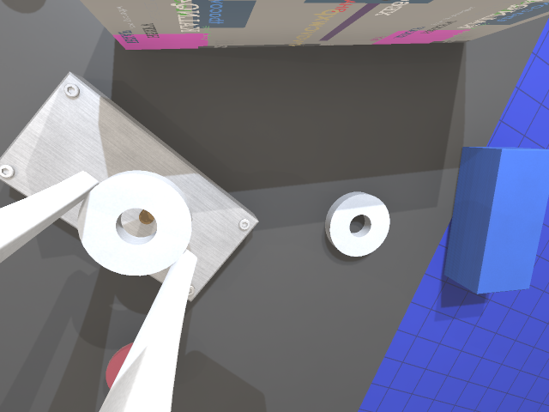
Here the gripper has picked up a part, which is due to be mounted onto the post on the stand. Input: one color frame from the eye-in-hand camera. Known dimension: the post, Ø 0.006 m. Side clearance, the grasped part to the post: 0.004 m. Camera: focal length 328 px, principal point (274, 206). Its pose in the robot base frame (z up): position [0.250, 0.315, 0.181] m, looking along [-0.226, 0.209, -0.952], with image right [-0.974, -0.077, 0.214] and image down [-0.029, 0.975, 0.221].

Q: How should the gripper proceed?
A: It's lined up and straight, so push it straight on.

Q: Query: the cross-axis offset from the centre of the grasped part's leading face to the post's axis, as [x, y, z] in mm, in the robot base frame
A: [-0.7, 1.4, 0.0]

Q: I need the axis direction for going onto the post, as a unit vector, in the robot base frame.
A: [0.00, 0.00, -1.00]

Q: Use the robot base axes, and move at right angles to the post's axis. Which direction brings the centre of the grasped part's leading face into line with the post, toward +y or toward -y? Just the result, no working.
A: +y

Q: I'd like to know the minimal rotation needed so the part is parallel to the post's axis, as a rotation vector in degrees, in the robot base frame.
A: [2, 0, 0]

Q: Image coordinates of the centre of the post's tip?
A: (146, 217)

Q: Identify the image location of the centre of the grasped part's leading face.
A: (140, 220)

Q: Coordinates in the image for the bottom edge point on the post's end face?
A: (146, 224)

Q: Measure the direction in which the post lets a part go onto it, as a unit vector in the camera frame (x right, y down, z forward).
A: [-0.21, -0.22, 0.95]

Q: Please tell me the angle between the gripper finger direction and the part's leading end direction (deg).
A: 12 degrees

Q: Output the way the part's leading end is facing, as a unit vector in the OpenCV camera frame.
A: [-0.21, -0.25, 0.94]

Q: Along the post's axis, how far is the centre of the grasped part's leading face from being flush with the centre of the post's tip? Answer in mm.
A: 9.3 mm

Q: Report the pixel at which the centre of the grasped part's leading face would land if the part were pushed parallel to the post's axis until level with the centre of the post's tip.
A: (144, 214)

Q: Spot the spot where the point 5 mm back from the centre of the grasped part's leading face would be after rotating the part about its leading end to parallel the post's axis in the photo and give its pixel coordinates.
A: (138, 223)

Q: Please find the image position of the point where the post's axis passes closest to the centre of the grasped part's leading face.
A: (142, 223)
